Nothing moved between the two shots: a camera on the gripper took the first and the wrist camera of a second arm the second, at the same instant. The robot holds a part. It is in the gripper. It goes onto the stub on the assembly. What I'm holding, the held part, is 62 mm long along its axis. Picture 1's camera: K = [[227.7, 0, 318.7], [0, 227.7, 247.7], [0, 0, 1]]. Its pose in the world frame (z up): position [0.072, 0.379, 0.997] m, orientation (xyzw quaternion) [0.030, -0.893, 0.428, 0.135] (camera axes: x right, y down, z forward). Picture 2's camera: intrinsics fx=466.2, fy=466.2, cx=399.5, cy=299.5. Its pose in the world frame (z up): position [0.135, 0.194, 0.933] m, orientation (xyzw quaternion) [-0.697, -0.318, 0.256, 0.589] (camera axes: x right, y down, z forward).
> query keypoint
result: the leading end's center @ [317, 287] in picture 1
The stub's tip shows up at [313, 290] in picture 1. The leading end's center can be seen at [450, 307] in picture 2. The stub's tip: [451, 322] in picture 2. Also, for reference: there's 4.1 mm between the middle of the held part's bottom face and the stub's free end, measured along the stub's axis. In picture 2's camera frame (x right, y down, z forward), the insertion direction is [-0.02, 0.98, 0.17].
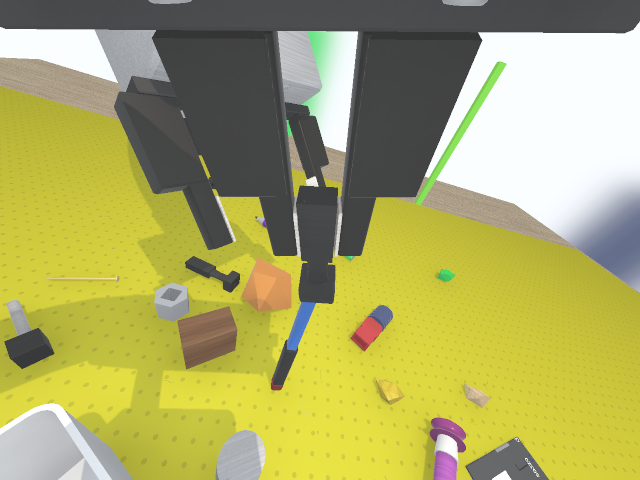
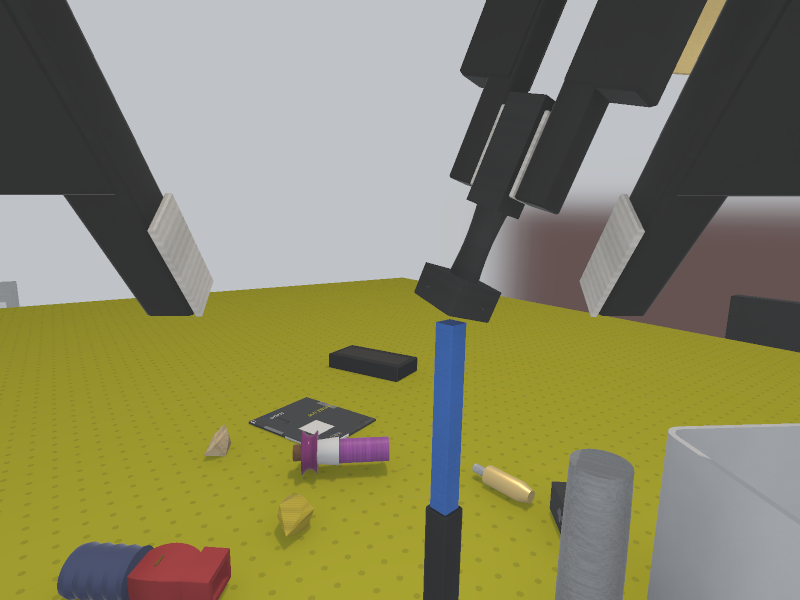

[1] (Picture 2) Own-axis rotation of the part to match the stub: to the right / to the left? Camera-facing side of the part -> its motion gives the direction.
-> right
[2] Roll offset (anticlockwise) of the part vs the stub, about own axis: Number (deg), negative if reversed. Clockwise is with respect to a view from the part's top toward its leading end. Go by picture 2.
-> -8
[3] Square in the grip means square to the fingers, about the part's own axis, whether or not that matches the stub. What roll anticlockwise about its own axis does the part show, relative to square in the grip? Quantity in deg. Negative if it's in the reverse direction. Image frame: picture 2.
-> -4
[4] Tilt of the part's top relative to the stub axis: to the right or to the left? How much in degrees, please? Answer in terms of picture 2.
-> 20° right
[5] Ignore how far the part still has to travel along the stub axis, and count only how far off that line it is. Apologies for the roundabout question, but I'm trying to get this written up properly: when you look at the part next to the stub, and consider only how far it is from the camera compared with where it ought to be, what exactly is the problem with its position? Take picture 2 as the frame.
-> It's too far from the camera
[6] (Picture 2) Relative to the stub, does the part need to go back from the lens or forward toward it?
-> Forward toward the lens, 1.8 mm.
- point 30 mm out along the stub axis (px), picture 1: [329, 249]
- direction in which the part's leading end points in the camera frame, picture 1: [-0.01, 0.62, 0.78]
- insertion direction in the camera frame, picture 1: [-0.27, 0.76, 0.60]
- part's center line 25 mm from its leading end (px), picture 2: [483, 229]
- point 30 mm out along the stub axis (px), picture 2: [454, 220]
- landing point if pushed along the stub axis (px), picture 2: [450, 321]
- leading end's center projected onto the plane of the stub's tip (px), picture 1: [315, 292]
